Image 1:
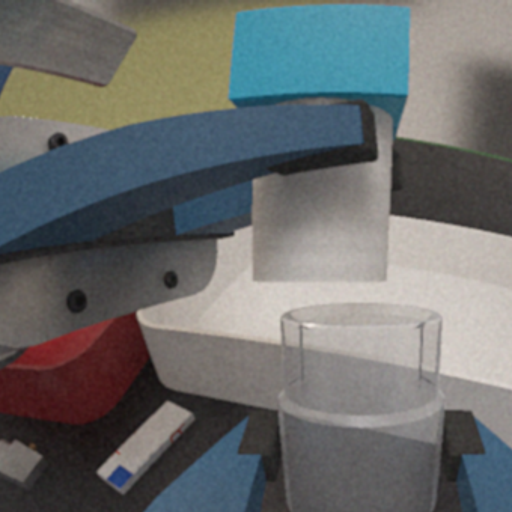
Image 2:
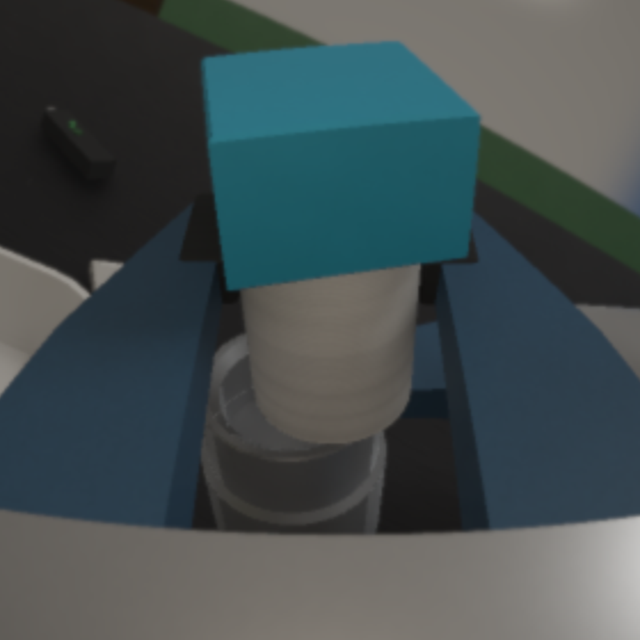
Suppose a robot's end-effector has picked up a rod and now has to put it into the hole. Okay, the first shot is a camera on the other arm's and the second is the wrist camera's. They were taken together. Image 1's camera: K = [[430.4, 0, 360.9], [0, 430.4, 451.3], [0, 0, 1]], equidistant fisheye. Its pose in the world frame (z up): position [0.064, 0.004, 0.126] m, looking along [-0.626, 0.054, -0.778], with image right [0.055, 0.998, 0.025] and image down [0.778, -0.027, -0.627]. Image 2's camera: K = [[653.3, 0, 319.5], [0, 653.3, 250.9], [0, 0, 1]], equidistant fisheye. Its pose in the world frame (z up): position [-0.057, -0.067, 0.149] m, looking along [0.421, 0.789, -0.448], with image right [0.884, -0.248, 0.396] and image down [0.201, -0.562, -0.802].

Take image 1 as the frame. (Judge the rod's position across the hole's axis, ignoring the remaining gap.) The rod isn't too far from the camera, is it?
No, it isn't.

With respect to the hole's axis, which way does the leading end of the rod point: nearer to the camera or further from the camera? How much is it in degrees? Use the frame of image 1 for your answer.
nearer, 1°

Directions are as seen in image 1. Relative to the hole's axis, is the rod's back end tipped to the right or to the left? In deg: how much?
right, 2°
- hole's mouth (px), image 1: (361, 312)
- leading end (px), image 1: (319, 279)
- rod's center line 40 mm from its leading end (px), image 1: (325, 80)
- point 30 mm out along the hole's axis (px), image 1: (361, 166)
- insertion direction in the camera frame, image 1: [0.00, 0.89, 0.45]
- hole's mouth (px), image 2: (290, 384)
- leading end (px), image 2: (332, 383)
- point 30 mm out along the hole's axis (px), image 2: (283, 242)
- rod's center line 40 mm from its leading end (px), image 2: (325, 153)
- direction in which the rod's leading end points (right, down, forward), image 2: [0.03, 0.83, 0.56]
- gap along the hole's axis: 7 mm
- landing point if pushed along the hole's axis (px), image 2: (331, 412)
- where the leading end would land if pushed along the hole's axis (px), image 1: (320, 316)
